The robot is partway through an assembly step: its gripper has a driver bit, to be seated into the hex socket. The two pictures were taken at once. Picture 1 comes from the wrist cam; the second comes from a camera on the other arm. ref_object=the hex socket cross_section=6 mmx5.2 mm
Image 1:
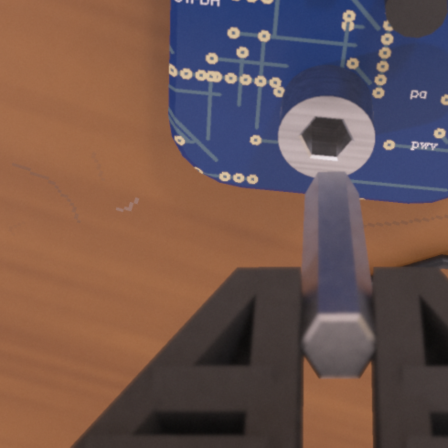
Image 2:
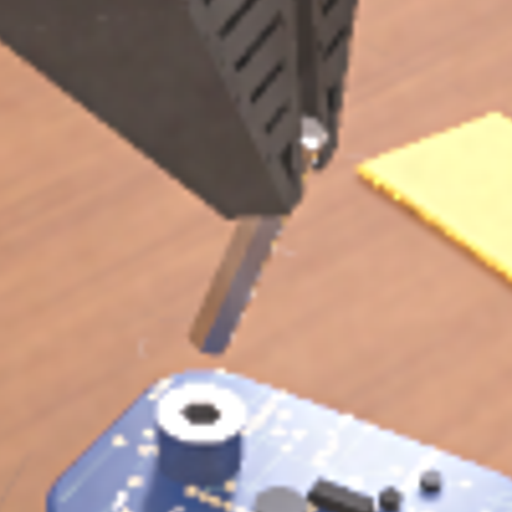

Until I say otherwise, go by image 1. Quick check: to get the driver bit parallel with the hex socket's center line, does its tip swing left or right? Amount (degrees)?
1° right
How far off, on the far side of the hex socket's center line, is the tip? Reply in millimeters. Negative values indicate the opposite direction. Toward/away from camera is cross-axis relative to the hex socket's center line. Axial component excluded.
-1
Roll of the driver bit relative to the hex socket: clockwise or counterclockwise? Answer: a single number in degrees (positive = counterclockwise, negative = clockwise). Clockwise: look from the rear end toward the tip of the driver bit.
7
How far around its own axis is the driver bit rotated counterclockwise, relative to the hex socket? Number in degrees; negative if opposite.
7
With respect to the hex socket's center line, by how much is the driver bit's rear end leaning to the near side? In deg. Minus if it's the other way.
17
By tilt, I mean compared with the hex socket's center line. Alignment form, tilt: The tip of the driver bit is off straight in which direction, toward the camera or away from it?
The tip is off straight by 17° away from the camera.
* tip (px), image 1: (331, 193)
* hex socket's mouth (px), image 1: (326, 138)
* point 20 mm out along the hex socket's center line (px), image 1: (325, 243)
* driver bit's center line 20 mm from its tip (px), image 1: (335, 262)
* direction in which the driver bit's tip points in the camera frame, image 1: [0.01, -0.29, 0.96]
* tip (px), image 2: (207, 342)
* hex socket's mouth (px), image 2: (201, 412)
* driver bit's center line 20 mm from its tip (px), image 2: (259, 228)
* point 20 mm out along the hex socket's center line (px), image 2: (208, 286)
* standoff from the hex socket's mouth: 12 mm
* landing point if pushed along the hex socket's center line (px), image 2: (203, 416)
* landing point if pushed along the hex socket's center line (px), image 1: (332, 134)
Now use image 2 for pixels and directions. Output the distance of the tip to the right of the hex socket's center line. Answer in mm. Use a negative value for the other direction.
0
